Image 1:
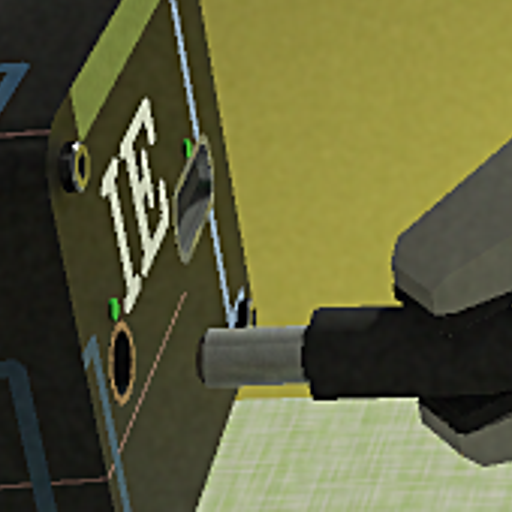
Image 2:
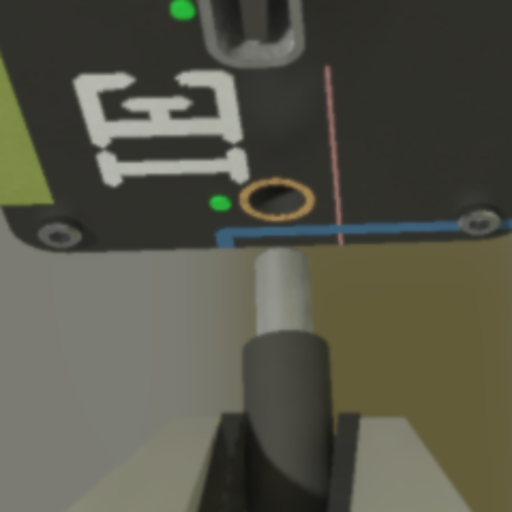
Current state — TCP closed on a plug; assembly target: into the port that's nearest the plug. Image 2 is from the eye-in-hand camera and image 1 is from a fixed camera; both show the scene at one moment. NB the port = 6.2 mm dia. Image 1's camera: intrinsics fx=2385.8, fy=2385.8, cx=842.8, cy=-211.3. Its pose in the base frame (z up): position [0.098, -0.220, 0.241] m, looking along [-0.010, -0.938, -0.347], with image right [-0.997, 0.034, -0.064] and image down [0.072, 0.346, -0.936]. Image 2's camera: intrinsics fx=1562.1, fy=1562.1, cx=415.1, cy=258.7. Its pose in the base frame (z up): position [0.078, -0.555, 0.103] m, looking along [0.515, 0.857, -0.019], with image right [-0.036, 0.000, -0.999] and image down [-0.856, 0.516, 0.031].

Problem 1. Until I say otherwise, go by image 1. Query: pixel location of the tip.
(201, 358)

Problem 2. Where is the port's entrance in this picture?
(121, 362)

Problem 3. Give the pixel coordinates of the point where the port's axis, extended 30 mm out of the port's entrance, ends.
(435, 339)

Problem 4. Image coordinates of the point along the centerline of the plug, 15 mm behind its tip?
(357, 352)

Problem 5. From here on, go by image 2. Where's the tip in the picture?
(281, 255)

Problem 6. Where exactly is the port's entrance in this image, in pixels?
(277, 200)

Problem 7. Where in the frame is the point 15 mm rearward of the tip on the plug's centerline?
(287, 387)

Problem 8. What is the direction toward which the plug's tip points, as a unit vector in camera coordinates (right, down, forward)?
[-0.08, -0.86, 0.51]

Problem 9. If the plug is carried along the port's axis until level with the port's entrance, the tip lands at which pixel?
(282, 196)

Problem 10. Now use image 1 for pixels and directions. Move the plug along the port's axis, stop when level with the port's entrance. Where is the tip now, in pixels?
(124, 364)

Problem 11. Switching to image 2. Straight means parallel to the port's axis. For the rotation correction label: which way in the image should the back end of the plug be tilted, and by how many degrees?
Left, 2°

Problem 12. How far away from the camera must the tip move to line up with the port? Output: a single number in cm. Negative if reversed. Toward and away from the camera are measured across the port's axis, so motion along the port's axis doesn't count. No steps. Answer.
+0.08

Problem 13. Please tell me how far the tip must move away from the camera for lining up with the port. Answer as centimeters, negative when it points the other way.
+0.08
